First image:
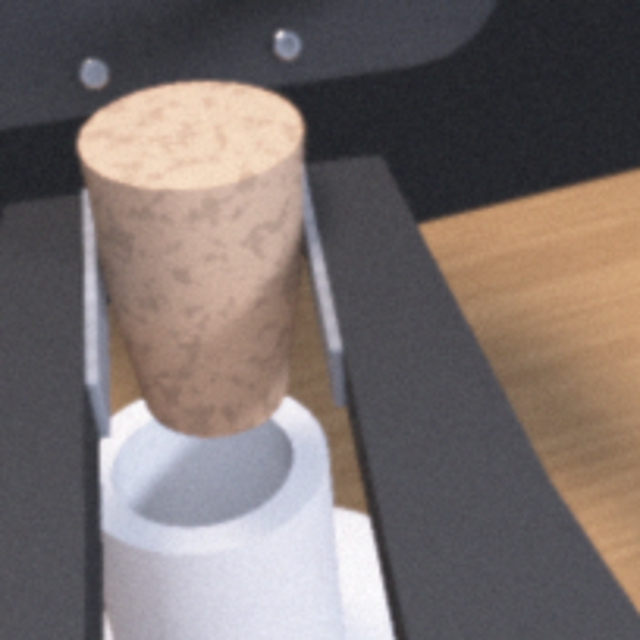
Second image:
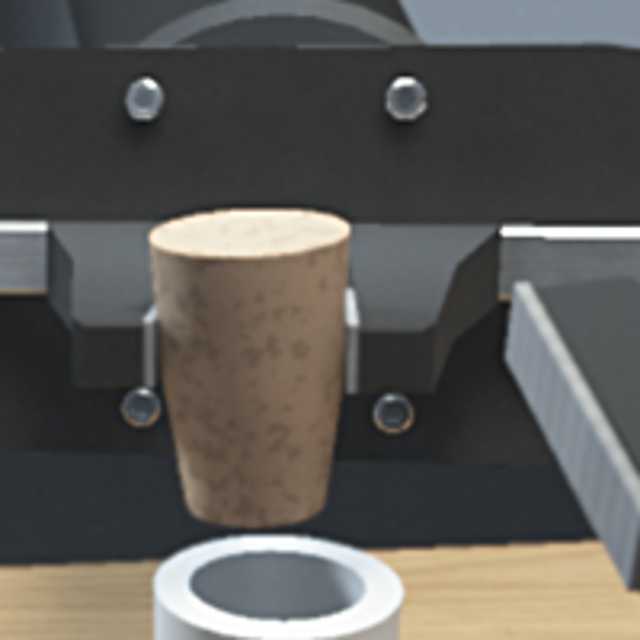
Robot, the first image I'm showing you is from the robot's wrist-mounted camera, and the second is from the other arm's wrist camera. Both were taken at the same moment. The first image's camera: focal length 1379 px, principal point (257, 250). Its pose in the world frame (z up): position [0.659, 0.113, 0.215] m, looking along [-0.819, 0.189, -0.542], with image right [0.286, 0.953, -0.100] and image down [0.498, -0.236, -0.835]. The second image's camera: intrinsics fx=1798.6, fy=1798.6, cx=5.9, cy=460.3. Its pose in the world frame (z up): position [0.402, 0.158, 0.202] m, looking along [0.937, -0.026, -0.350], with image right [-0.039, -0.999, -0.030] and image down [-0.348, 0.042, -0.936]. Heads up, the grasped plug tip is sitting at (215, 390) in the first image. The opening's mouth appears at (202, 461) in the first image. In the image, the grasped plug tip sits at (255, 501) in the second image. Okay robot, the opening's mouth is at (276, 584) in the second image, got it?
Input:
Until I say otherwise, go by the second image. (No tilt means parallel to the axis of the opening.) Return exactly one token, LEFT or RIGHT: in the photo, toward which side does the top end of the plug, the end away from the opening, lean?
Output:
LEFT
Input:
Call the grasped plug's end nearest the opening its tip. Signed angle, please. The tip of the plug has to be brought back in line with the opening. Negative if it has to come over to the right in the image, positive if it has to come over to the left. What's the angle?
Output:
2°
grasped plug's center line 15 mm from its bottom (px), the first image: (202, 251)
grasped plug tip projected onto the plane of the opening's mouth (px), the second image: (254, 582)
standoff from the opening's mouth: 8.5 mm
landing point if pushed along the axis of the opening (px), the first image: (225, 461)
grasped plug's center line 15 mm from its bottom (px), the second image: (252, 352)
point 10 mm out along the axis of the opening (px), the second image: (279, 489)
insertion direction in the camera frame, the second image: [0.03, 0.94, 0.35]
